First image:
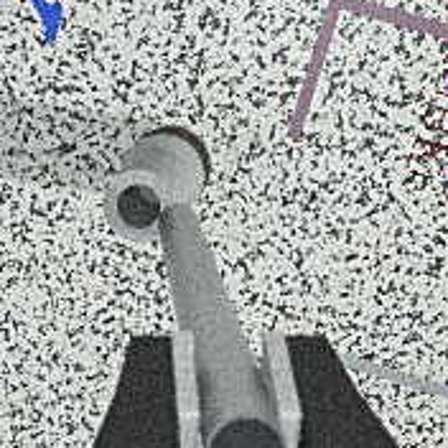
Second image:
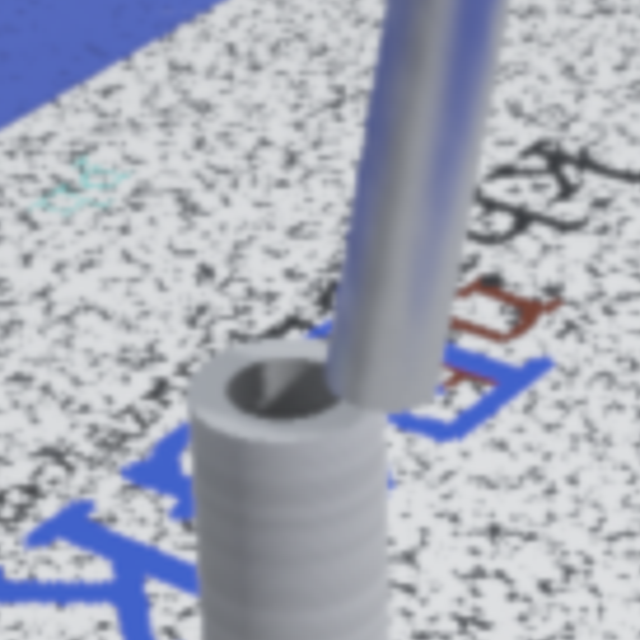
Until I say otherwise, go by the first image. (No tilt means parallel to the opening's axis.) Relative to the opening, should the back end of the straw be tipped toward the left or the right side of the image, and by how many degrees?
Toward the left side, 10 degrees
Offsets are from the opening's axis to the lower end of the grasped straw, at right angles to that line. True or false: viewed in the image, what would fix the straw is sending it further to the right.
False
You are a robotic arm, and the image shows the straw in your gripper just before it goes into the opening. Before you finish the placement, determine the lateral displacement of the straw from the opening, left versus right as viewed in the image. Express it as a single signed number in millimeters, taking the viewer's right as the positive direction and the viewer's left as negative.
+8.9 mm
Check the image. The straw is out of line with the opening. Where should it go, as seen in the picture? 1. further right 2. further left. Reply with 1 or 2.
2
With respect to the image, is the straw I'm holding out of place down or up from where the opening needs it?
down
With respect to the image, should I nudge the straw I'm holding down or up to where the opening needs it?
up
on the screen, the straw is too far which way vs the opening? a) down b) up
a
